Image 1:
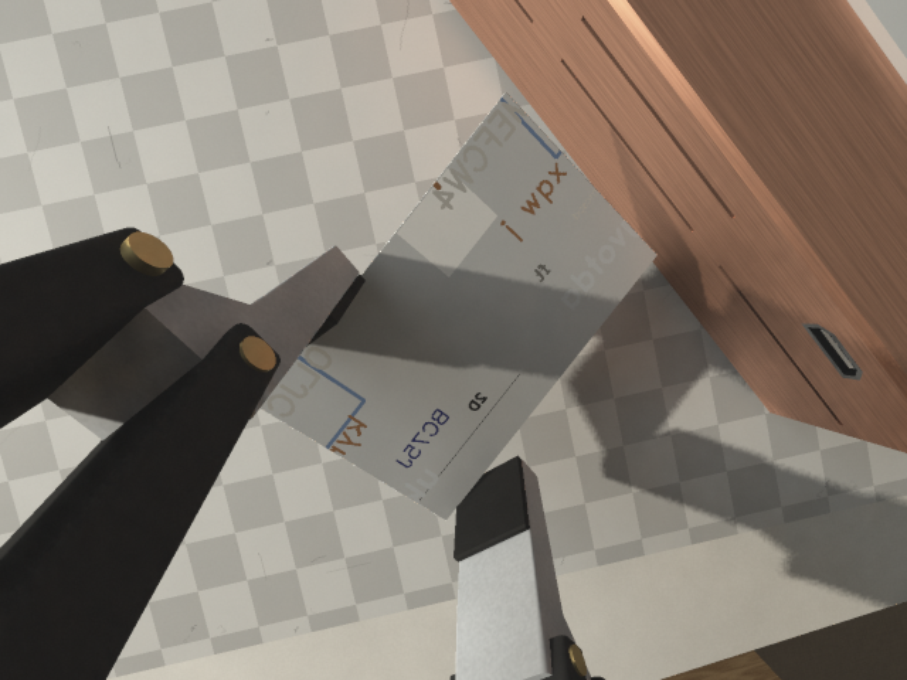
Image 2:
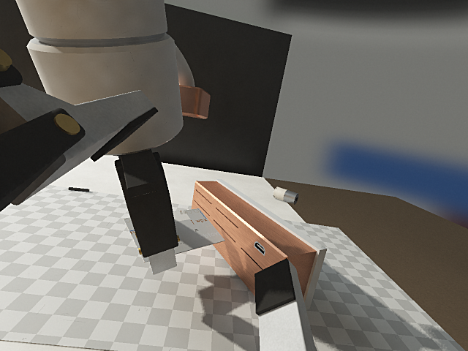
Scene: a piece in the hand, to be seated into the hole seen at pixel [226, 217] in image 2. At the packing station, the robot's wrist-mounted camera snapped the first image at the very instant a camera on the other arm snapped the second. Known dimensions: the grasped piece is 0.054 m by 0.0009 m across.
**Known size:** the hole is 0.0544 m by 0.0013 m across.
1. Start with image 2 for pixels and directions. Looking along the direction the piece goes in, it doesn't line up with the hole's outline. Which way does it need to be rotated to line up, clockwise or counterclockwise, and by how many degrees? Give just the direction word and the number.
counterclockwise 16
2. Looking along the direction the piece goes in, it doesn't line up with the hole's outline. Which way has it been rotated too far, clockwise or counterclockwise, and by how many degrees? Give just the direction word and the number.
clockwise 16
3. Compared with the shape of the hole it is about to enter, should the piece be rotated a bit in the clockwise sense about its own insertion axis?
No
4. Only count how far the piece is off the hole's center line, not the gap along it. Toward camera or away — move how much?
3 mm toward the camera.
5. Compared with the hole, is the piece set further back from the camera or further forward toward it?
Further back
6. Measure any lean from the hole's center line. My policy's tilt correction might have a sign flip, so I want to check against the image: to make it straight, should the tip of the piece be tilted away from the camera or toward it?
The tip should be tilted toward the camera.
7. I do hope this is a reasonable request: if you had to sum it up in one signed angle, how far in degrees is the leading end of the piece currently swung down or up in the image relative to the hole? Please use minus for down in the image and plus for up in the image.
+5°
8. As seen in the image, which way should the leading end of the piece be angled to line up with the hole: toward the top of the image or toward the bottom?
bottom
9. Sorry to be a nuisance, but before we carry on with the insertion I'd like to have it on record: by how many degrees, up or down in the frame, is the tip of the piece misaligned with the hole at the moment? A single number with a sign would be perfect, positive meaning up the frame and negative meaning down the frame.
+5°
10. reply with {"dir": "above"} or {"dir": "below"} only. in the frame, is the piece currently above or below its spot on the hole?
{"dir": "below"}
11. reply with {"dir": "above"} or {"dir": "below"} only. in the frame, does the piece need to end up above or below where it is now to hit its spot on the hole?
{"dir": "above"}
